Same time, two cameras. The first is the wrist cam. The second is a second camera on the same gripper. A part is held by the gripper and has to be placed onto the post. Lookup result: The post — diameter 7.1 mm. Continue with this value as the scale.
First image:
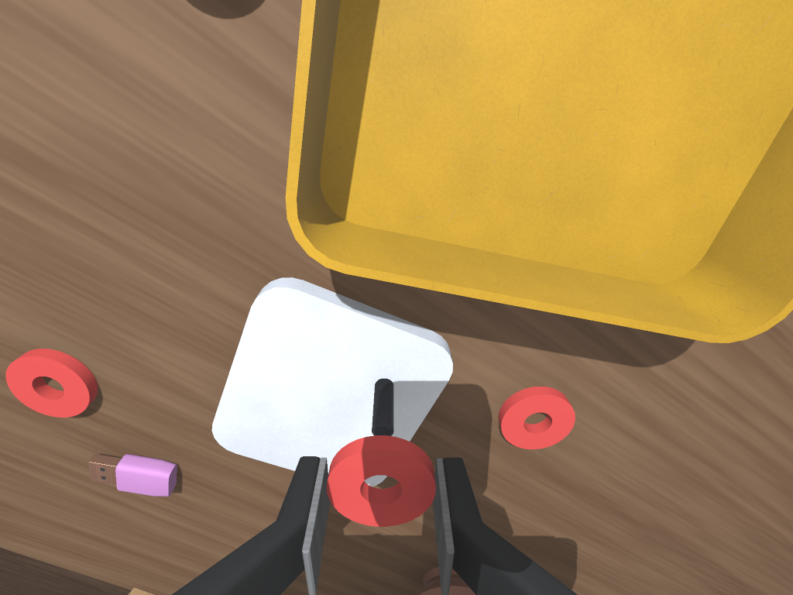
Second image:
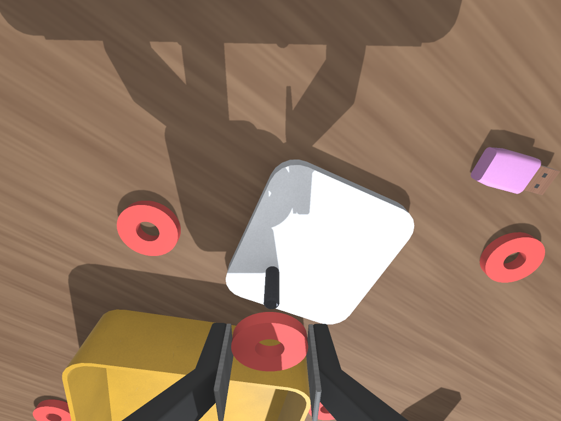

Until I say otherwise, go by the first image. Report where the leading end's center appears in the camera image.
[381, 474]
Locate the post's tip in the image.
[382, 432]
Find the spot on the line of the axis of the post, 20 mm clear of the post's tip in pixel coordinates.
[380, 487]
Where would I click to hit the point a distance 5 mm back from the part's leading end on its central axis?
[381, 489]
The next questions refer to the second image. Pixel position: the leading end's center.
[270, 336]
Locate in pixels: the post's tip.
[271, 304]
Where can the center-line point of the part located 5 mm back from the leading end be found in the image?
[269, 348]
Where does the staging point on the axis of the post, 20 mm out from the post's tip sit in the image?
[270, 343]
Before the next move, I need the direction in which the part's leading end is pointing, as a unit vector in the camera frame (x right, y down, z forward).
[-0.01, -0.50, 0.87]
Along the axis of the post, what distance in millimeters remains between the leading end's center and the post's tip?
16 mm
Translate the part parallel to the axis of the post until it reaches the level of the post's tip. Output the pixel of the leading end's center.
[271, 306]
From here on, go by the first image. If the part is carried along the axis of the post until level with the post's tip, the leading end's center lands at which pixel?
[383, 431]
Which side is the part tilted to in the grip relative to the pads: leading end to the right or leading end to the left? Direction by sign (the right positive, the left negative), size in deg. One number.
0
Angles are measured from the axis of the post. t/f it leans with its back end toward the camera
true
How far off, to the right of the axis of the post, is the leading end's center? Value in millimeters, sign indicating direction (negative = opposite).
0
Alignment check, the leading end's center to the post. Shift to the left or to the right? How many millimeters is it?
0 mm
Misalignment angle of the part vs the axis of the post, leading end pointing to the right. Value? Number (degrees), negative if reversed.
0
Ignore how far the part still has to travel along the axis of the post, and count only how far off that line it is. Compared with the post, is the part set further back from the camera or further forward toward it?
Further forward
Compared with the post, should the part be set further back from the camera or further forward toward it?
Further back
